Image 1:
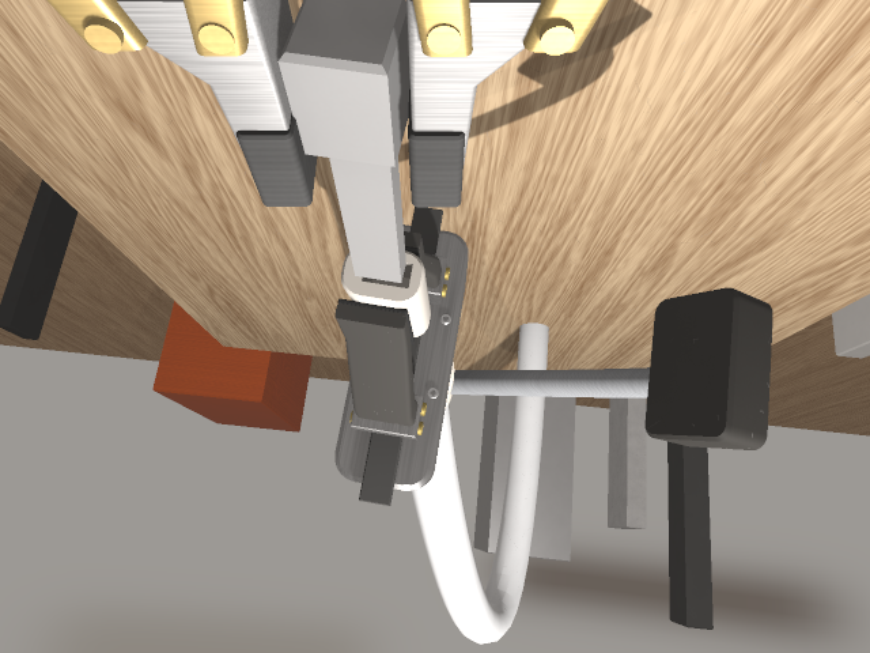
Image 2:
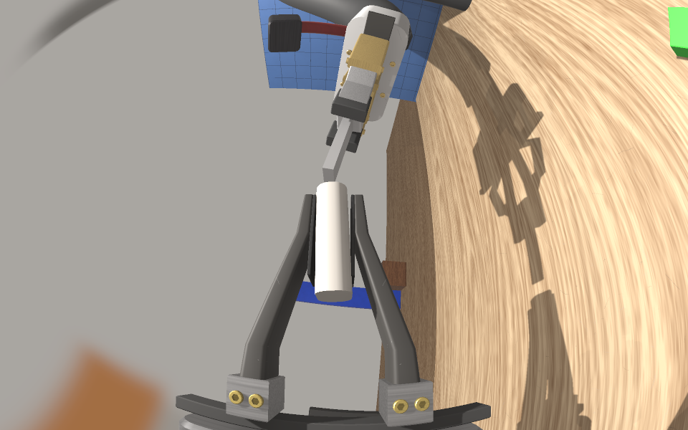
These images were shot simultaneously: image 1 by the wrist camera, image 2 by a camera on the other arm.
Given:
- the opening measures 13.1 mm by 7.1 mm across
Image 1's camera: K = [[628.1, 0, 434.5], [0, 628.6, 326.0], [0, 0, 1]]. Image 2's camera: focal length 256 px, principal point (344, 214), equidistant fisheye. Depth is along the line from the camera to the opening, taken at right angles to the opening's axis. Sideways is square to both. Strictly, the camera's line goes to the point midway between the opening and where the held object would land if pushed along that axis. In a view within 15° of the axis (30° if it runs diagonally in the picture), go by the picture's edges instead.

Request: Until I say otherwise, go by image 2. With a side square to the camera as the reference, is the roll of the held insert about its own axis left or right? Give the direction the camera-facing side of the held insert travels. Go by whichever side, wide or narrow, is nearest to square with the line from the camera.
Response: left
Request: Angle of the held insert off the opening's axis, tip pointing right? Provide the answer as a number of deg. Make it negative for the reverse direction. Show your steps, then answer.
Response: Tip at (328, 176)
50 mm back along its center line: (348, 121)
If it were straight, that would be at (328, 119)
The difference has a component of 20.1 px right
At about 1.49 px/mm, that's 20.1 / 1.49 = 13.5 mm
Its tail end leans asin(13.5 / 50) = 16° that way, so its tip points left
Answer: -16
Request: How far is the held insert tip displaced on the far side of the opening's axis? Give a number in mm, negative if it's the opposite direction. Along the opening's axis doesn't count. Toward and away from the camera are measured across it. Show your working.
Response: Image 2: tip at (328, 176), opening at (333, 192)
Image 1: tip at (380, 269), opening at (387, 272)
Let g be the gap along the axis, d the offset away from image 2's camera, and s the offset to the right in image 2
s ≈ -2.5 mm
In image 2 it looks 9.2 mm out along the axis: 0.81 g - 0.58 d - 0.01 s = 9.2
In image 1 it looks -1.3 mm across the axis (right is positive): -0.89 d + 0.46 s = -1.3
Solving: g = 11.4 mm, d = 0.2 mm
Answer: 0.2
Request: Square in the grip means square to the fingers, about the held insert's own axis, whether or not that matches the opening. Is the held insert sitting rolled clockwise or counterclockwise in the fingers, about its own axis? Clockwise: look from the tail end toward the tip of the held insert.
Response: clockwise
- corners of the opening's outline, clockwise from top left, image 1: (366, 256), (413, 263), (408, 288), (361, 281)
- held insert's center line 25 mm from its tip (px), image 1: (372, 209)
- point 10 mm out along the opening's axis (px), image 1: (383, 261)
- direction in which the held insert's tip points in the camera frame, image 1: [0.00, 0.45, 0.90]
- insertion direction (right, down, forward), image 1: [0.03, 0.19, 0.98]
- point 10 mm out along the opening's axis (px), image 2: (333, 177)
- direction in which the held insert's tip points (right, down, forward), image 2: [-0.23, 0.83, -0.51]
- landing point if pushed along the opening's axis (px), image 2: (328, 193)
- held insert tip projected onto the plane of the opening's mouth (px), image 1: (385, 281)
